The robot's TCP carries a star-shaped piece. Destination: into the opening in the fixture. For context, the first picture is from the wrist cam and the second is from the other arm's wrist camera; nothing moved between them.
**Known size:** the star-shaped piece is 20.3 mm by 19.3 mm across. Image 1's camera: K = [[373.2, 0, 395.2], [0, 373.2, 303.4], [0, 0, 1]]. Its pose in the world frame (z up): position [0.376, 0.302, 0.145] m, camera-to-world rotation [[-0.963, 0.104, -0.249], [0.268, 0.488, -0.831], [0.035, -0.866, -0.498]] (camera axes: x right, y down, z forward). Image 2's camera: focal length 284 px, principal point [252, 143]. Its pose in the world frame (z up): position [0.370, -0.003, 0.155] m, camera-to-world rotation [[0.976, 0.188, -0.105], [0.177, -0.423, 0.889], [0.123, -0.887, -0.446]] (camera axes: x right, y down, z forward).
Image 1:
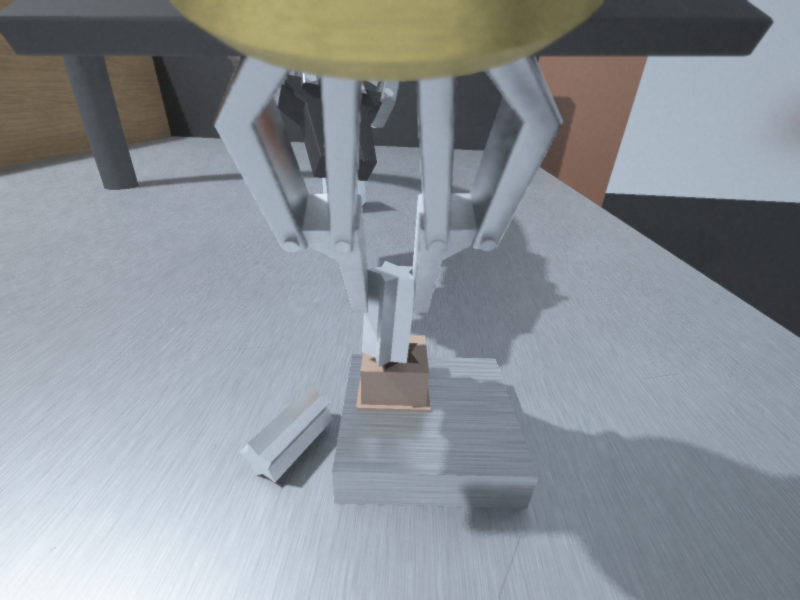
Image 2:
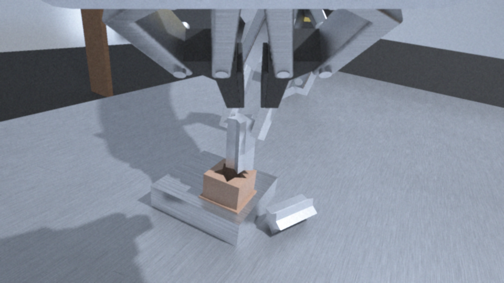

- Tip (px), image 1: [386, 353]
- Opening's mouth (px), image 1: [395, 352]
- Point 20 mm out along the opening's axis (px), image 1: [396, 314]
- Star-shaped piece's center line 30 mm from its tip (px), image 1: [391, 292]
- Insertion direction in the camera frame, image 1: [-0.04, 0.87, 0.50]
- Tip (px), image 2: [240, 166]
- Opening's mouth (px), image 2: [230, 172]
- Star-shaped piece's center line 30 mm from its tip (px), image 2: [242, 129]
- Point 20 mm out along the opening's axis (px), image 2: [233, 148]
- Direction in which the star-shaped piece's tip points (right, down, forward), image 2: [-0.07, 0.89, 0.45]
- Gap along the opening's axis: 3.7 mm
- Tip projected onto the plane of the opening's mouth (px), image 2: [239, 170]
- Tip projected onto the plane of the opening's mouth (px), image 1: [386, 359]

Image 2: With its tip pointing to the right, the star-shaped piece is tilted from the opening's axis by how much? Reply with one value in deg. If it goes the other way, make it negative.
+3

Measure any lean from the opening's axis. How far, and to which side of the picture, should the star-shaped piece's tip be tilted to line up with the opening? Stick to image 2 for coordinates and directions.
3° to the left

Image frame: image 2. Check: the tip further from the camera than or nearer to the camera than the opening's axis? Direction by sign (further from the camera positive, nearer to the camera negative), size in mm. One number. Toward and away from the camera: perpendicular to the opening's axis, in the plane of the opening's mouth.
+3.6

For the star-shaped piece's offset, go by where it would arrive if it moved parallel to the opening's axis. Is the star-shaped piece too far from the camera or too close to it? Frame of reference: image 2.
Too far from the camera, by 3.6 mm.

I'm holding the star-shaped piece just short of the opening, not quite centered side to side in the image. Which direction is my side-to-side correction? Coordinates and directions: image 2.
Leftward.

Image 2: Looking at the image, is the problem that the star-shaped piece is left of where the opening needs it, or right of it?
It's right of it.
